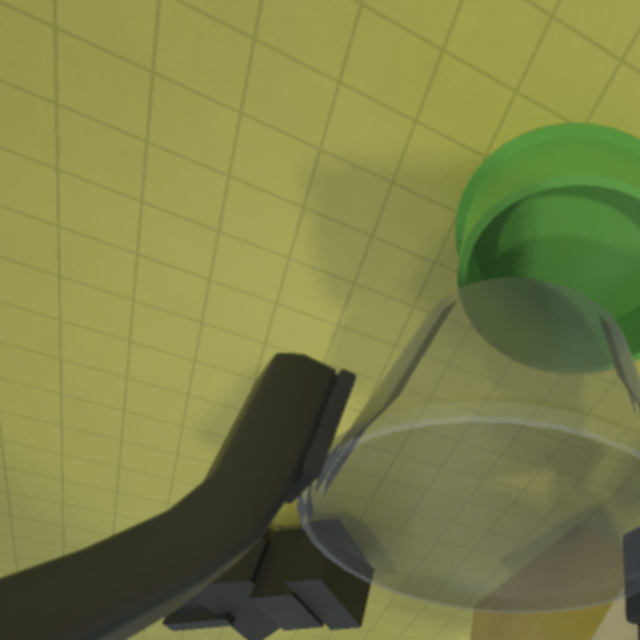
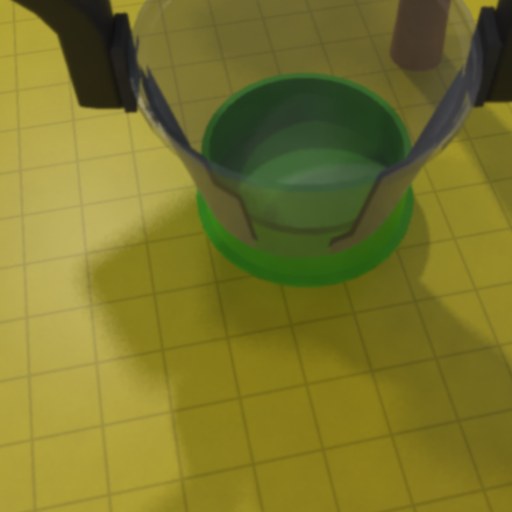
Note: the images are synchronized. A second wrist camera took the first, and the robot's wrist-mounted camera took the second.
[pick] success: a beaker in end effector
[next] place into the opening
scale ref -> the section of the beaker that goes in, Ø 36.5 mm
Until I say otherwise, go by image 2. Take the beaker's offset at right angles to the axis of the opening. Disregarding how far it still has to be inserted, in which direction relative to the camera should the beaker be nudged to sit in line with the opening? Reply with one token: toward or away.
away

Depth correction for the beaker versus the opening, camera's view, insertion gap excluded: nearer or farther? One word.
farther

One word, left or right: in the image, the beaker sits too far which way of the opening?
left

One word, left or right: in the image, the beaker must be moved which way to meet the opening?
right

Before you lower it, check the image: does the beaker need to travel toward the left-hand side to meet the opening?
No

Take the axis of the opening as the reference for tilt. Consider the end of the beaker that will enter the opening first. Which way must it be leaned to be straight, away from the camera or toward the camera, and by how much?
Toward the camera, 4°
